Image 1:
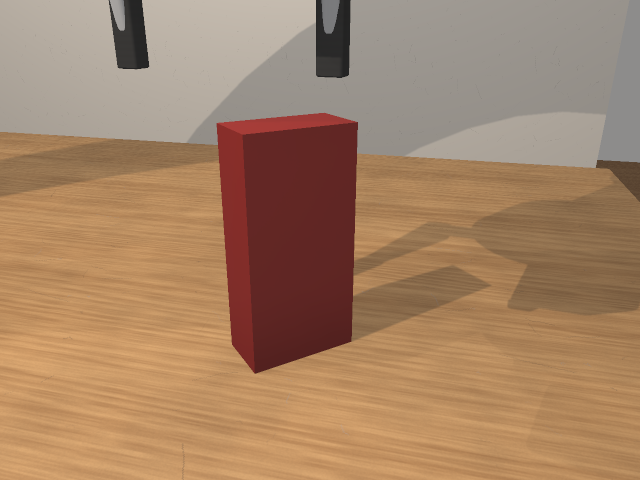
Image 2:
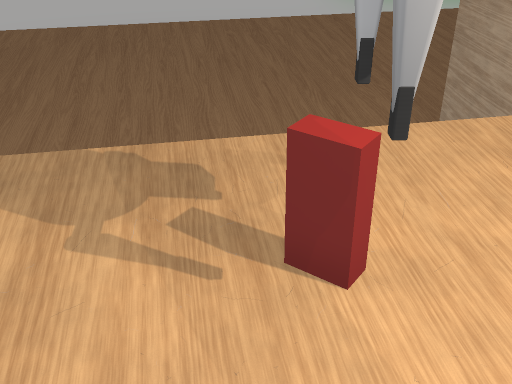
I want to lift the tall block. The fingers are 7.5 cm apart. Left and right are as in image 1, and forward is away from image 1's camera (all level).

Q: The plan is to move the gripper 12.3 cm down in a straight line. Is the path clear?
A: No
